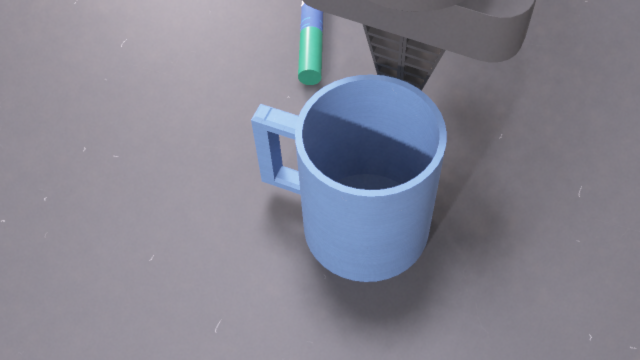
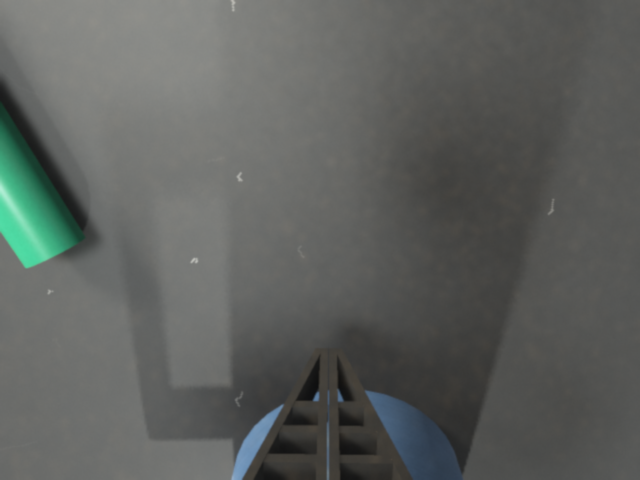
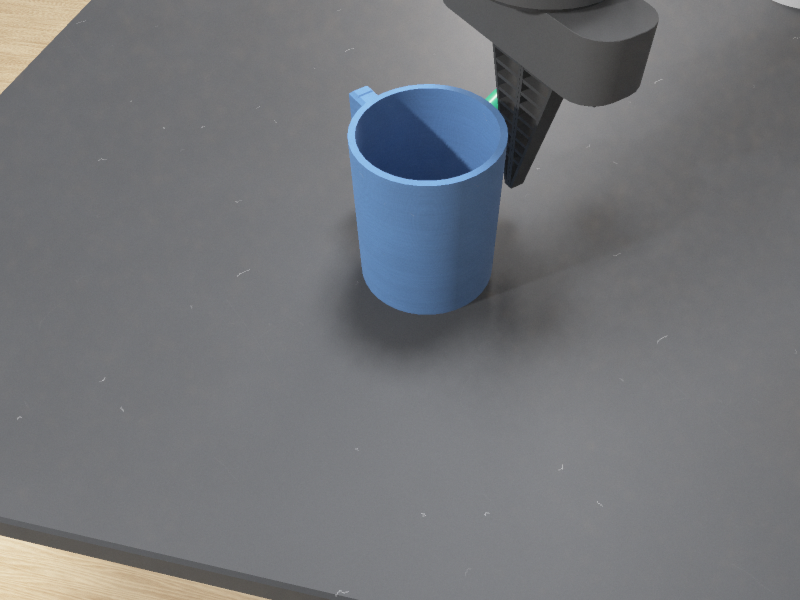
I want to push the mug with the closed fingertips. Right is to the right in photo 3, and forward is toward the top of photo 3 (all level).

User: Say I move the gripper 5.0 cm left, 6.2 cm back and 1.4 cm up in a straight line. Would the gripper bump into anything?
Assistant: Yes.
